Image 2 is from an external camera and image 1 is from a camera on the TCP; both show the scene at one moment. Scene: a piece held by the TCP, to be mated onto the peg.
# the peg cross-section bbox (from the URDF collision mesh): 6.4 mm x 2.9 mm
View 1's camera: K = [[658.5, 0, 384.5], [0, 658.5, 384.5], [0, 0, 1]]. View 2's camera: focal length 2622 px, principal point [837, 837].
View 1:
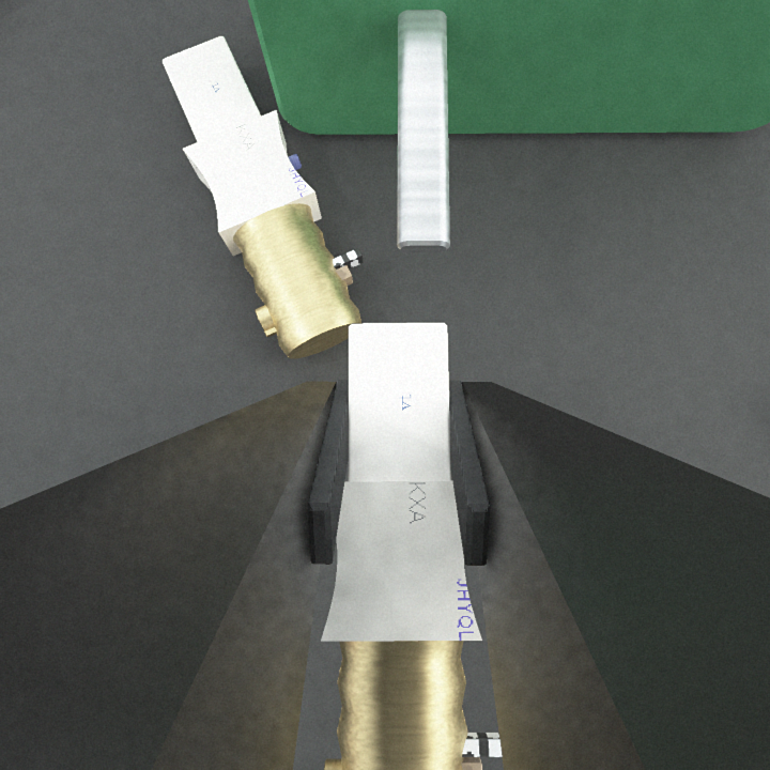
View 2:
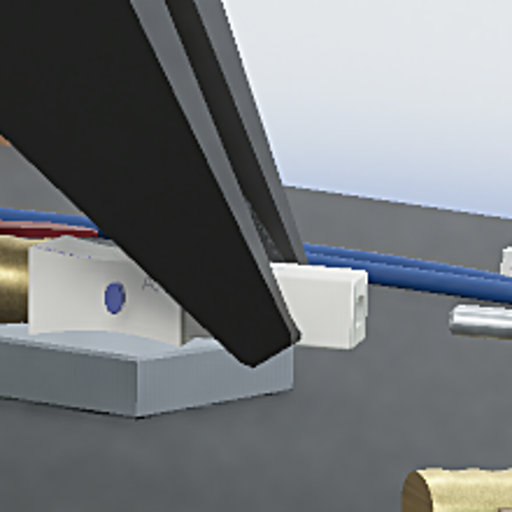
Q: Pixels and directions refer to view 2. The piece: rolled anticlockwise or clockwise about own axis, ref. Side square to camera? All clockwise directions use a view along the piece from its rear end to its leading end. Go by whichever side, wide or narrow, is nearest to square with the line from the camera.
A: Clockwise

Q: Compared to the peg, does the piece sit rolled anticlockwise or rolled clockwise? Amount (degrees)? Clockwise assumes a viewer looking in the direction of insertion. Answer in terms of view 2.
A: 0°

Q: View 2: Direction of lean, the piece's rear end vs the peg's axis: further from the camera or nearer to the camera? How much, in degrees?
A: Nearer, 1°

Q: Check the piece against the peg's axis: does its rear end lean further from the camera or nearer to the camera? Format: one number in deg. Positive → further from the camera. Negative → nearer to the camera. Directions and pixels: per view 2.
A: -1

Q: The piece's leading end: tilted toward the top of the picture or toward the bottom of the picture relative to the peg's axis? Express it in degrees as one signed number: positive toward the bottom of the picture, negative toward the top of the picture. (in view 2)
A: 0

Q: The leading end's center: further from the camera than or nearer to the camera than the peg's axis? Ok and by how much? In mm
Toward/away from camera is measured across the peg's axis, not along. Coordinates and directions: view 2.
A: Further, 3.1 mm

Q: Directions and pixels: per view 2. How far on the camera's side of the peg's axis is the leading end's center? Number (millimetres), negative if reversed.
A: -3.1

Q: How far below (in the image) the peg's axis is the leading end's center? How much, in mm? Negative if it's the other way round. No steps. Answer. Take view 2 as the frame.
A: -0.1

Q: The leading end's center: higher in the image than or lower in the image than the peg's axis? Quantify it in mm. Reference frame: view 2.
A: Higher, 0.1 mm

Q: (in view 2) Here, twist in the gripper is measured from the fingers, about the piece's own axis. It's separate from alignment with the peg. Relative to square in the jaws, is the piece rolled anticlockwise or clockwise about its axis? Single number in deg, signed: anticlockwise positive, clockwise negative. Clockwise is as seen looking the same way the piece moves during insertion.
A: 0
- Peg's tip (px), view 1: [423, 249]
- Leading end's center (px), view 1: [397, 332]
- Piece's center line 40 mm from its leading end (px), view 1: [401, 697]
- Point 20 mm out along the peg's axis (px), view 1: [424, 411]
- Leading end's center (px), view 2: [359, 310]
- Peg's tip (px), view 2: [452, 319]
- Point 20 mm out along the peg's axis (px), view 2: [267, 303]
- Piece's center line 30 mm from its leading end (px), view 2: [82, 286]
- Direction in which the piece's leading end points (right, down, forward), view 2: [1.00, 0.07, 0.06]
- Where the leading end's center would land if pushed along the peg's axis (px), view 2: [455, 318]
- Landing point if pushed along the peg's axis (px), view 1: [398, 250]
